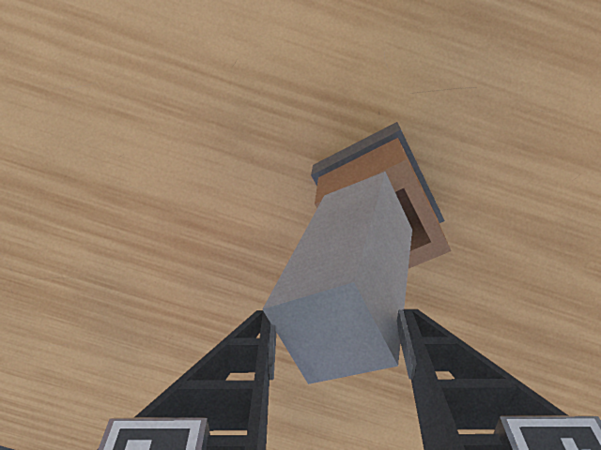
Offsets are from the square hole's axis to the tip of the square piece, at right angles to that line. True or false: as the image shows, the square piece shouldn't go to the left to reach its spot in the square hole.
True

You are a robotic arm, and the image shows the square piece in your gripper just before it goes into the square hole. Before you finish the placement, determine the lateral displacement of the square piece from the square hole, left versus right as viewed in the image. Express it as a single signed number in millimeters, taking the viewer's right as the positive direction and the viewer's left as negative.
-6 mm

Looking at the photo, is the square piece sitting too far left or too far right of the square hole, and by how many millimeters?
Too far left, 6 mm

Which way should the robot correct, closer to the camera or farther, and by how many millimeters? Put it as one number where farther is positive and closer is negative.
+18 mm

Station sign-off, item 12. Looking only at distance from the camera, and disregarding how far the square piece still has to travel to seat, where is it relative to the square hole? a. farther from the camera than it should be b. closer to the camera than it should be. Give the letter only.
b

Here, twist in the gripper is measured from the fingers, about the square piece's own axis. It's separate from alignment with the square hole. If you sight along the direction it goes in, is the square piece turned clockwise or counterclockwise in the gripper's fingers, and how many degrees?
Counterclockwise, 28 degrees

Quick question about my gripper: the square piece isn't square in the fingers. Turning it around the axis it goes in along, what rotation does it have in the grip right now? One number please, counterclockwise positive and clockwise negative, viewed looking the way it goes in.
28°

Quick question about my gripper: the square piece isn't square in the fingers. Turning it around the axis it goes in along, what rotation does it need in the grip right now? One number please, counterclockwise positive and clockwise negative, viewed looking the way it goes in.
-28°

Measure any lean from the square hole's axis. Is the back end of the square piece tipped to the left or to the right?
left

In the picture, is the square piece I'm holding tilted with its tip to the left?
No

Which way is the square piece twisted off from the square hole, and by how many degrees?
Clockwise, 2°
